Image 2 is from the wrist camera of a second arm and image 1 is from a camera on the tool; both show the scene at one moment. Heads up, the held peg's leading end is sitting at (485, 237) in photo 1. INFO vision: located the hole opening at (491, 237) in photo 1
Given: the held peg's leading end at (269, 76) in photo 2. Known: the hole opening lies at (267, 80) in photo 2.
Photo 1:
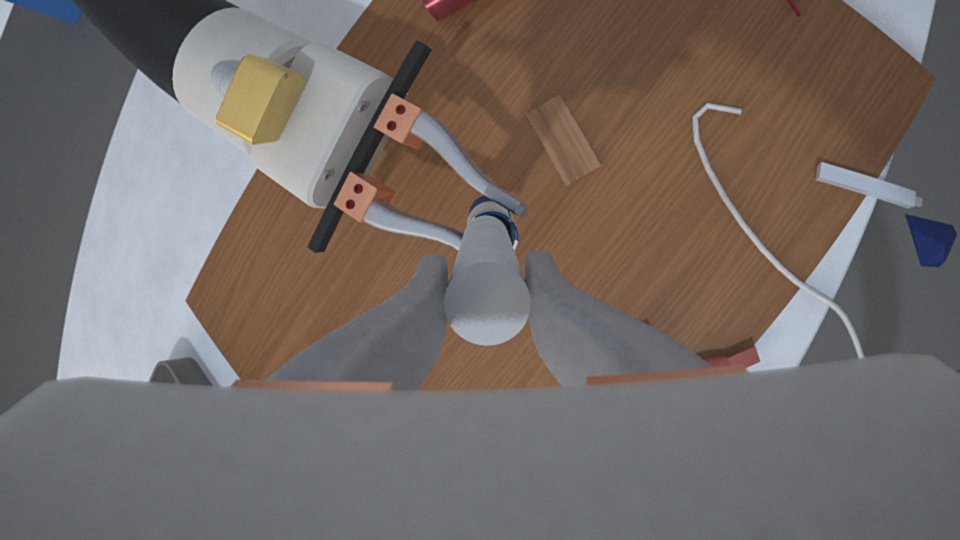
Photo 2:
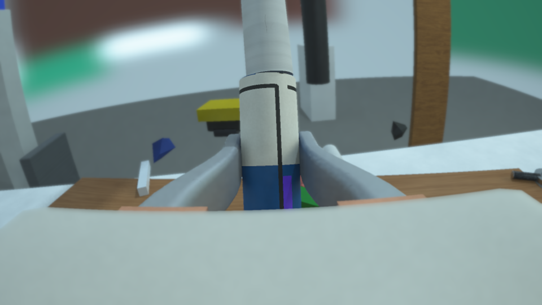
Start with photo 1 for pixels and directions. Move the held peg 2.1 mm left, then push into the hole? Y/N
No. That move goes the wrong way. Tilt the held peg's back end 3 degrees down in the image, pivoting on its leading end. Shift the held peg 2.1 mm right. Then slide it straight in.
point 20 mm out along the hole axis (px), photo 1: (492, 248)
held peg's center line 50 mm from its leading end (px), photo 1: (486, 262)
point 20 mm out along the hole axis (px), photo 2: (265, 28)
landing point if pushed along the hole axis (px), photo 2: (269, 78)
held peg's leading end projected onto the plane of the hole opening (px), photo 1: (485, 237)

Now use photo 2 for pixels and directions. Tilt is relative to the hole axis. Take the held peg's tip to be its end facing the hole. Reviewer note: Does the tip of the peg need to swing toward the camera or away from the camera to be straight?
The tip needs to swing 2° toward the camera.
